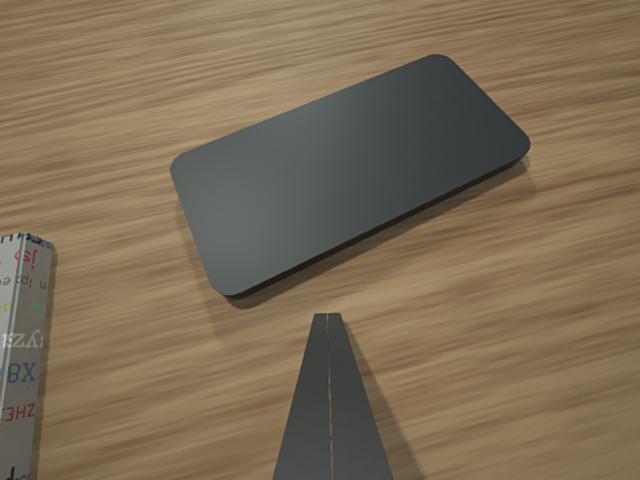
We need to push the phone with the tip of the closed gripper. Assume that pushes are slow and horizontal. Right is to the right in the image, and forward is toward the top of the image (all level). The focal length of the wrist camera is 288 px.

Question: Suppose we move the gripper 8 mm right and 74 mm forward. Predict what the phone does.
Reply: It slides, and turns clockwise by about 10° (seen from above).

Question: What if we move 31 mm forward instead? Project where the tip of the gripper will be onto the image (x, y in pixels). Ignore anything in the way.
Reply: (326, 239)

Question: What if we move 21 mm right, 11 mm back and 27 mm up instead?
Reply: (405, 346)
